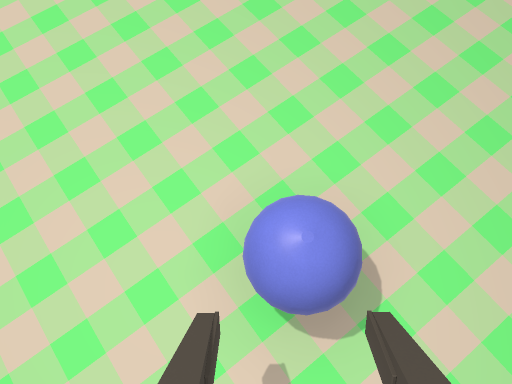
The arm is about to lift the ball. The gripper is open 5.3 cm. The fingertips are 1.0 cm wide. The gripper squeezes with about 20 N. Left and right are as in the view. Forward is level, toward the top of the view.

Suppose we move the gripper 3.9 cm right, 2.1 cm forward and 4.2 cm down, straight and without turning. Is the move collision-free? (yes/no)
no

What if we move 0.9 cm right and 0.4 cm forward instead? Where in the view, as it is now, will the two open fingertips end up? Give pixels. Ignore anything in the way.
(244, 310) and (389, 309)

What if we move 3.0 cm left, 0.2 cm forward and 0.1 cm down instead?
(139, 315) and (283, 314)
